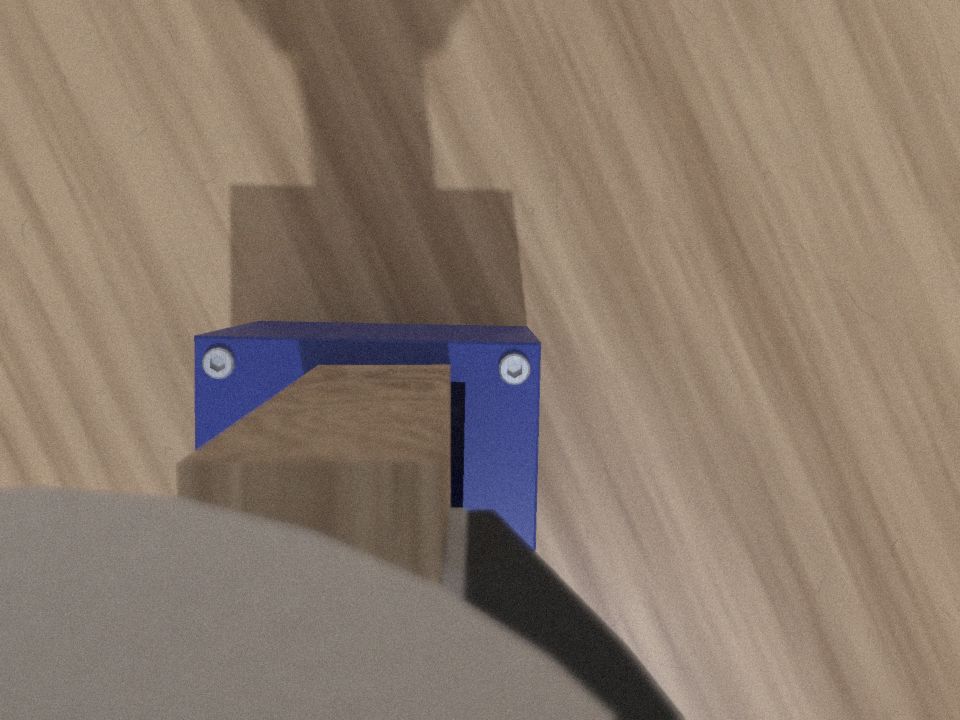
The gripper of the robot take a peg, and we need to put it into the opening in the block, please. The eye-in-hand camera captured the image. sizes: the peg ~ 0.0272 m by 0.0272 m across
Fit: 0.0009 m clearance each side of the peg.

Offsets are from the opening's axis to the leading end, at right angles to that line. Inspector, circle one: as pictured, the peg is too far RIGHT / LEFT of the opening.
Left
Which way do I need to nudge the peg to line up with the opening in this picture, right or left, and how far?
Right, 1.9 mm
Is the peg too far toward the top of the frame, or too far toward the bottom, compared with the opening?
Too far toward the top
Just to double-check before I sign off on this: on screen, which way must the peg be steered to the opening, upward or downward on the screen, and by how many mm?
Downward, 4.2 mm
